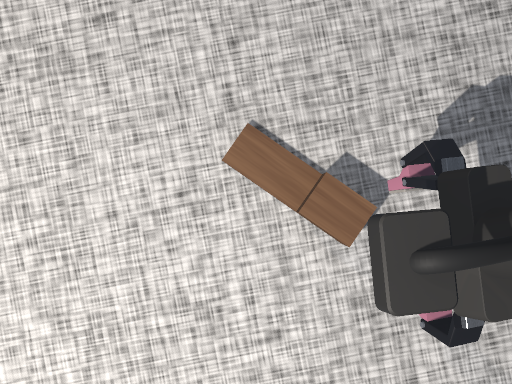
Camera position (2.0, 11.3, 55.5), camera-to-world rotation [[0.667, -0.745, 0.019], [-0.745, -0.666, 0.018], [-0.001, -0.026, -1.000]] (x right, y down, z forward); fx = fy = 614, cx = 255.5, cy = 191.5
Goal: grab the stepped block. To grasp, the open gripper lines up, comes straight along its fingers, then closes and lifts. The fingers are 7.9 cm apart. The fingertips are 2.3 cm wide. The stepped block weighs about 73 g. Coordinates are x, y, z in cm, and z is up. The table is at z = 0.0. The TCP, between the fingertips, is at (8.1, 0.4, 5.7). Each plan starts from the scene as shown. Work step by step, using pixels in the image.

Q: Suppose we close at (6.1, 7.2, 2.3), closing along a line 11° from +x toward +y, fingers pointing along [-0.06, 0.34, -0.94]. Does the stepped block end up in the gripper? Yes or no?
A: Open fingertips: (299, 242) and (346, 164)
Their height above the table: 2.3 cm
Way in: clear.
The fingers overlap it by 2.7 cm from their tips.
Width at the pads: 4.1 cm
Once gripped, the pads press on it head-on.
Weight: about 73 g
Center of mass: (318, 198)
The pads can hold that.
Answer: Yes

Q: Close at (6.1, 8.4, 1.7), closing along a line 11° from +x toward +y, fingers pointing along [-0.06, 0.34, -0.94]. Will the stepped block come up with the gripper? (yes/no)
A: Open fingertips: (289, 233) and (335, 156)
Their height above the table: 1.7 cm
Way in: clear.
The fingers overlap it by 3.3 cm from their tips.
Width at the pads: 4.1 cm
Once gripped, the pads press on it head-on.
Weight: about 73 g
Center of mass: (318, 198)
The pads can hold that.
Answer: yes

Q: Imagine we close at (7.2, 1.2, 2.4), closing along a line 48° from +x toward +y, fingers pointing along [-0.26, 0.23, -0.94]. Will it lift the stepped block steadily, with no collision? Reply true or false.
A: Open fingertips: (378, 194) and (389, 285)
Their height above the table: 2.4 cm
Way in: clear.
The fingers overlap it by 1.2 cm from their tips.
They only catch its edge, so the first finger pushes it aside.
Answer: false
